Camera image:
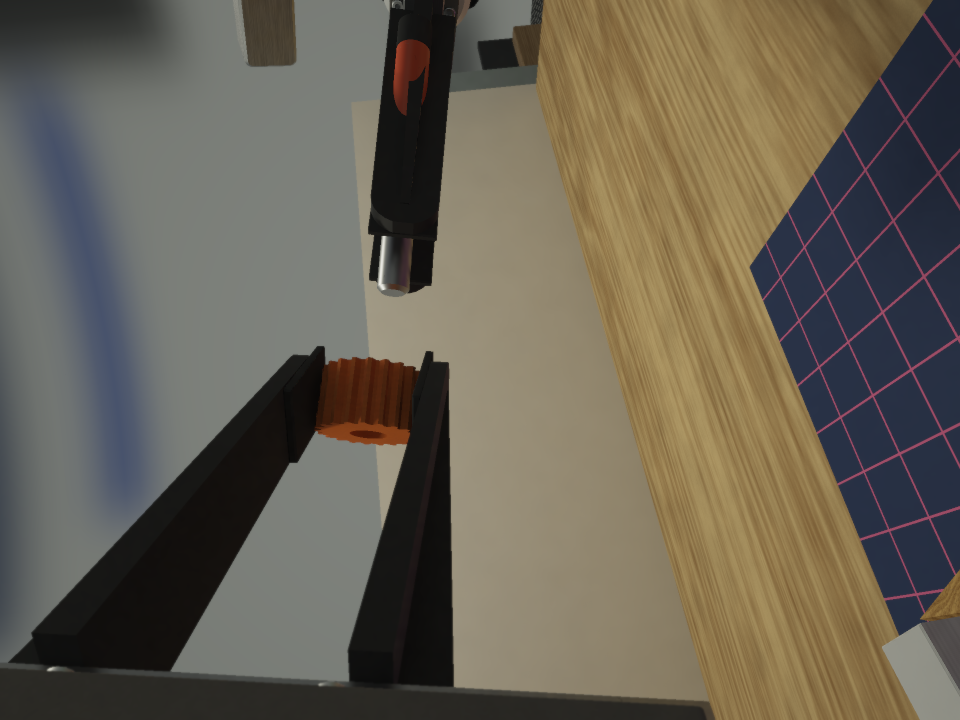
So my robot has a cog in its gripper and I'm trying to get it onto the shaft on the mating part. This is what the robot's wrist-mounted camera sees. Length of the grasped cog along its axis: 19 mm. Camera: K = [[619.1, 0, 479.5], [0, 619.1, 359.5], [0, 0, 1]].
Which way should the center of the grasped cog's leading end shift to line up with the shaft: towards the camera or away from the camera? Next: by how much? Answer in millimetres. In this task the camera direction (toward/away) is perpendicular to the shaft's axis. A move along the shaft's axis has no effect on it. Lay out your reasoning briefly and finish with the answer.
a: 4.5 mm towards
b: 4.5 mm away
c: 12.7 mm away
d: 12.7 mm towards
Leading end at [375, 374], shaft at [392, 293]
Gap along the axis ≈ 30.7 mm
Pushed straight on, it lands at [383, 279]
Its miss has a component of 12.3 px towards the camera
Scale that way ≈ 0.97 px/mm
Offset = 12.3 / 0.97 = 12.7 mm
Answer: c

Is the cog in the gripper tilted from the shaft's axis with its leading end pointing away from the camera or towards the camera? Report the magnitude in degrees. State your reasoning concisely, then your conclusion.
If it were straight, the cog would be seen about 80° from end-on
It's seen about 73° from end-on
Its back end leans 80 - 73 = 7° towards the camera, so its leading end points away from the camera
Answer: away, 7 degrees

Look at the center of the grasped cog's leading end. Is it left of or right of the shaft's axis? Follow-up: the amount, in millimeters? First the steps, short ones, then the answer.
Leading end at [375, 374], shaft at [392, 293]
Gap along the axis ≈ 30.7 mm
Pushed straight on, it lands at [383, 279]
Its miss has a component of 10.1 px left
Scale that way ≈ 3.07 px/mm
Offset = 10.1 / 3.07 = 3.3 mm
Answer: left, 3.3 mm

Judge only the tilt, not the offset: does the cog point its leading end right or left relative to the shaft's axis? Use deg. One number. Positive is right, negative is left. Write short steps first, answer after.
Leading end at [375, 374]
10 mm back along its center line: [371, 405]
If it were straight, that would be at [372, 406]
The difference has a component of 0.6 px left
At about 3.33 px/mm, that's 0.6 / 3.33 = 0.2 mm
Its back end leans asin(0.2 / 10) = 1° that way, so its leading end points right
Answer: 1
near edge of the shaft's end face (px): [393, 289]
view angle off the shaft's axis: 72 degrees
